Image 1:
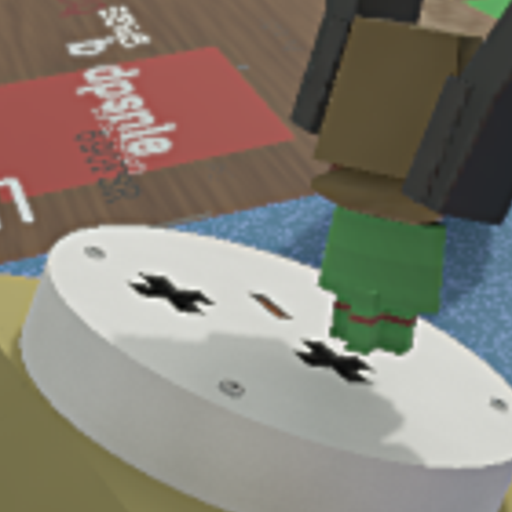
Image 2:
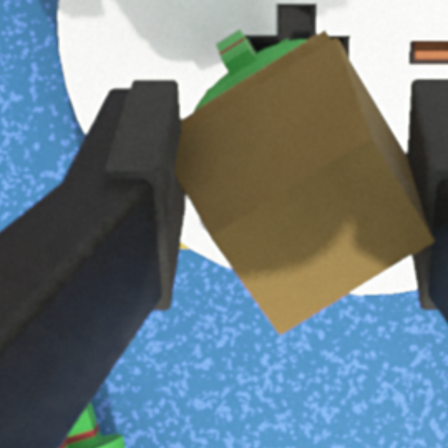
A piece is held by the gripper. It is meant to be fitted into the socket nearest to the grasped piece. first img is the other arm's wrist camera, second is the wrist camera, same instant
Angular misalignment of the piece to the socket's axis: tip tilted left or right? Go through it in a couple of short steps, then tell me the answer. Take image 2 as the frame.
Tip at [252, 74]
50 mm back along its center line: [302, 190]
If it were straight, that would be at [240, 251]
The difference has a component of 60.6 px right
At about 7.9 px/mm, that's 60.6 / 7.9 = 7.7 mm
Its rear end leans asin(7.7 / 50) = 9° that way, so its tip points left
So: left

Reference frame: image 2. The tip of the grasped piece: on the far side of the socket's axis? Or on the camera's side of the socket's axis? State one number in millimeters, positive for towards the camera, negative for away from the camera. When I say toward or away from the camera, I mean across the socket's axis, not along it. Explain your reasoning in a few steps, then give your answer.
Image 2: tip at [252, 74], socket at [296, 52]
Image 1: tip at [370, 344], socket at [334, 361]
Let g be the gap along the axis, d the offset away from image 2's camera, and s the offset to the right in image 2
s ≈ -7.4 mm
In image 2 it looks 3.6 mm out along the axis: 0.43 g + 0.9 d + 0.04 s = 3.6
In image 1 it looks 5.8 mm out along the axis: 0.95 g + 0.21 d + 0.24 s = 5.8
Solving: g = 7.8 mm, d = 0.6 mm
So: -0.6

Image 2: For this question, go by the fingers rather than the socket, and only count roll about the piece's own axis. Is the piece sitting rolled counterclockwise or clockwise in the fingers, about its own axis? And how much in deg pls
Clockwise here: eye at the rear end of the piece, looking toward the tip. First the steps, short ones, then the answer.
Across its tip, its midline runs from [213, 99] to [292, 50]
Square in the fingers, that would run from [206, 77] to [298, 72]
So it's rolled about 31° counterclockwise
So: counterclockwise, 31 deg

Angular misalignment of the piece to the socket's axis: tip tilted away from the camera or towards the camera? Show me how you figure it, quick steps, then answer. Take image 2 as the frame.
Tip at [252, 74]
50 mm back along its center line: [302, 190]
If it were straight, that would be at [240, 251]
The difference has a component of 56.7 px towards the camera
At about 6.51 px/mm, that's 56.7 / 6.51 = 8.7 mm
Its rear end leans asin(8.7 / 50) = 10° that way, so its tip points away from the camera
So: away

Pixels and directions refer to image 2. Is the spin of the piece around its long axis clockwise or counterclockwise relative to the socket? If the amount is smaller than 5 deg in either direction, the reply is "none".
counterclockwise

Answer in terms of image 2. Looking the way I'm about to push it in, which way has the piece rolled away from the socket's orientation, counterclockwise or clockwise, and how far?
Counterclockwise, 30°.
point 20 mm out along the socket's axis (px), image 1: [370, 275]
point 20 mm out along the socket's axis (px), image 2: [296, 107]
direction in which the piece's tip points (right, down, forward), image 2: [-0.16, -0.35, 0.92]
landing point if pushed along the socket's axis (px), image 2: [254, 54]
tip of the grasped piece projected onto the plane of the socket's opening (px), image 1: [355, 378]

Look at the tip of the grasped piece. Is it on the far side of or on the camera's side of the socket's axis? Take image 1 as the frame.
camera's side

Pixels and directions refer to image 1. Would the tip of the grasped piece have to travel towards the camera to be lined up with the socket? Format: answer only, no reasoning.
no
